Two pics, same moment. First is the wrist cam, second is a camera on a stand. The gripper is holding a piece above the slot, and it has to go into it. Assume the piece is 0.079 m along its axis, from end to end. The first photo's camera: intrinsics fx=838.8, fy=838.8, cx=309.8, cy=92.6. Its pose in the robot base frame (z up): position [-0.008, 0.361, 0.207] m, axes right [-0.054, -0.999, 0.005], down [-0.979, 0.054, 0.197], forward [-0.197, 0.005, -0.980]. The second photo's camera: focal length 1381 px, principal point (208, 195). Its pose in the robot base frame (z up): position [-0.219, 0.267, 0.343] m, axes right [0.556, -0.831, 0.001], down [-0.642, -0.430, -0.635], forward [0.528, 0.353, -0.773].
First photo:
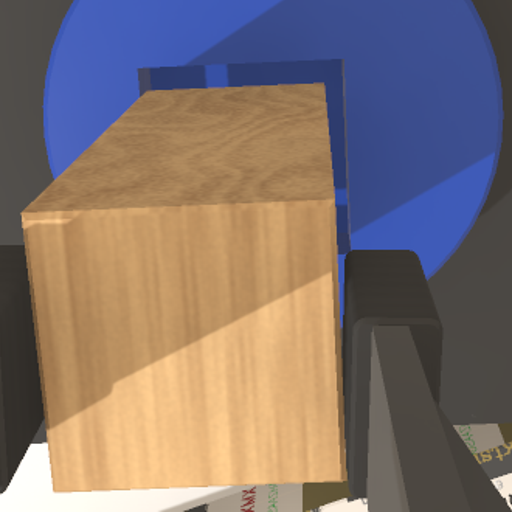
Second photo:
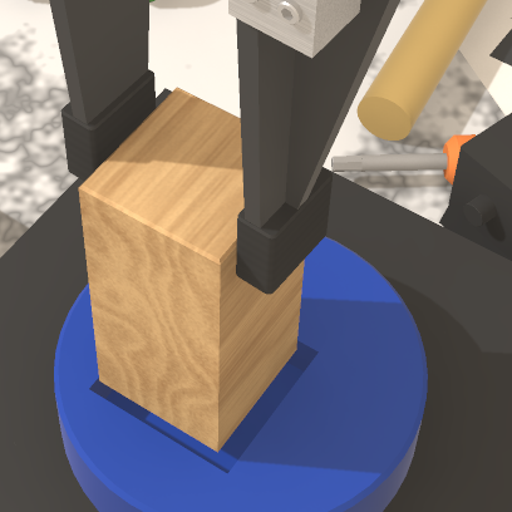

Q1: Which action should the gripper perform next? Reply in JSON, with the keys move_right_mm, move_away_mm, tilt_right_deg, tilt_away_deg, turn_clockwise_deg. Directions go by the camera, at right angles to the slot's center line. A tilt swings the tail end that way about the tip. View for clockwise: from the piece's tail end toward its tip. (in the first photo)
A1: {"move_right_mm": 0.7, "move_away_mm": -1.4, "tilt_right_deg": 0, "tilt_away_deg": 0, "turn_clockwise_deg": 0}
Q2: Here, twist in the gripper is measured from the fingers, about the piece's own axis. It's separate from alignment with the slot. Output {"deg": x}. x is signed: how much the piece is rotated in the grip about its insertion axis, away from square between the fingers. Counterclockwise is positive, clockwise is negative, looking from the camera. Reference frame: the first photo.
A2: {"deg": 3}
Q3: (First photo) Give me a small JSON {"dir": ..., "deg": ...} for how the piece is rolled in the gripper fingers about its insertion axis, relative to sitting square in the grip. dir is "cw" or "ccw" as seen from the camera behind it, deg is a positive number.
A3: {"dir": "ccw", "deg": 3}
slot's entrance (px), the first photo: (246, 163)
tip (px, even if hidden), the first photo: (241, 171)
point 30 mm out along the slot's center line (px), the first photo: (235, 209)
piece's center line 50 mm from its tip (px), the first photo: (214, 262)
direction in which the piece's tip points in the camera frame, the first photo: [0.00, -0.19, 0.98]
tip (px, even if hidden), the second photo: (198, 366)
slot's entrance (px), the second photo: (204, 370)
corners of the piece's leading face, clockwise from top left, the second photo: (182, 290), (292, 351), (217, 450), (103, 381)
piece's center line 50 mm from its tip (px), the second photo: (198, 249)
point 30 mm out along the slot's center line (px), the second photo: (204, 304)
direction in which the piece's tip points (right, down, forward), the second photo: [0.00, 0.64, 0.77]
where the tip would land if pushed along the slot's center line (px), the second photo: (198, 371)
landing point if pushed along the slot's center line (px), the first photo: (241, 168)
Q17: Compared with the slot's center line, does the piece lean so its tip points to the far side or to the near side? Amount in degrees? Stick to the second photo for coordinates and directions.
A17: near side, 1°
